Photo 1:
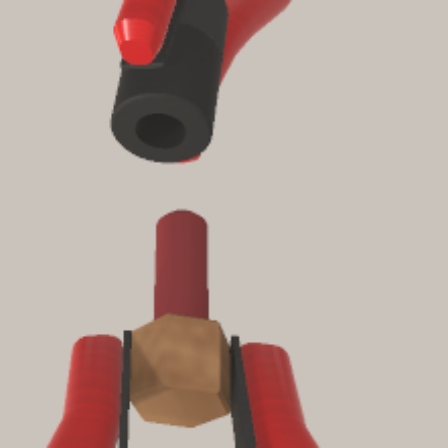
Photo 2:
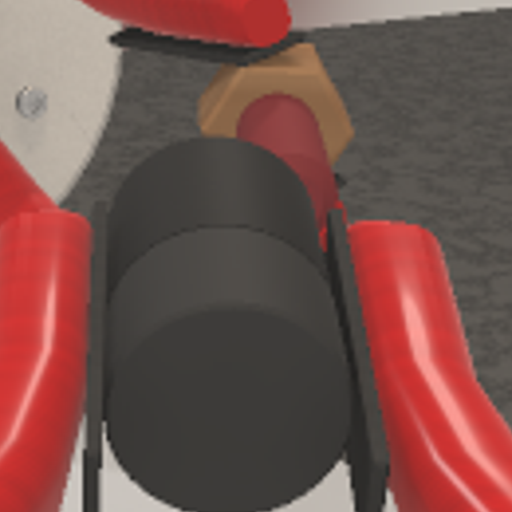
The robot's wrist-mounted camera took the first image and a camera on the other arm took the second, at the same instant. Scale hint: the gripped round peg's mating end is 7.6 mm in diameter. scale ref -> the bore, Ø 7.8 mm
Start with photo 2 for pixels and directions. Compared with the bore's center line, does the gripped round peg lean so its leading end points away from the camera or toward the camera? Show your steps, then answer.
Leading end at (292, 203)
30 mm back along its center line: (271, 103)
If it were straight, that would be at (266, 70)
The difference has a component of 32.5 px away from the camera
At about 9.61 px/mm, that's 32.5 / 9.61 = 3.4 mm
Its rear end leans asin(3.4 / 30) = 7° that way, so its leading end points toward the camera
Answer: toward

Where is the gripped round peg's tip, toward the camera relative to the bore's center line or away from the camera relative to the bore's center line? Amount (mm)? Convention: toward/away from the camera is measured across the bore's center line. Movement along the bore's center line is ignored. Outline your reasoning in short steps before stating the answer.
Photo 2: leading end at (292, 203), bore at (211, 229)
Photo 1: leading end at (182, 219), bore at (160, 131)
Let g be the gap along the axis, d the offset away from photo 2's camera, and s the offset to the right in photo 2
s ≈ 6.5 mm
In photo 2 it looks 1.5 mm out along the axis: 0.44 g - 0.9 d + 0.05 s = 1.5
In photo 1 it looks 12.3 mm out along the axis: 0.75 g - 0.13 d + 0.64 s = 12.3
Solving: g = 11.6 mm, d = 4.4 mm
Answer: away, 4.4 mm

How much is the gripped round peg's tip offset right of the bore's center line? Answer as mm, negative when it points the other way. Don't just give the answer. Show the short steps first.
Leading end at (292, 203), bore at (211, 229)
Gap along the axis ≈ 11.5 mm
Pushed straight in, it lands at (304, 267)
Its miss has a component of 86.9 px right
Scale that way ≈ 13.39 px/mm
Offset = 86.9 / 13.39 = 6.5 mm
Answer: 6.5

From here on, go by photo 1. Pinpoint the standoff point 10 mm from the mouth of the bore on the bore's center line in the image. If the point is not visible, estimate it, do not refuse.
(151, 183)

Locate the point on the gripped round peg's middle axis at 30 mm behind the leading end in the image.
(180, 403)

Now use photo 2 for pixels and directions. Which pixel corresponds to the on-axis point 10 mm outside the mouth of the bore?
(206, 174)

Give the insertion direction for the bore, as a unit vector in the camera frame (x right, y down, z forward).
[-0.01, 0.41, -0.91]

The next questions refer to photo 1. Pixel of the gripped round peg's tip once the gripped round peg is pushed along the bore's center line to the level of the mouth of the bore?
(191, 160)
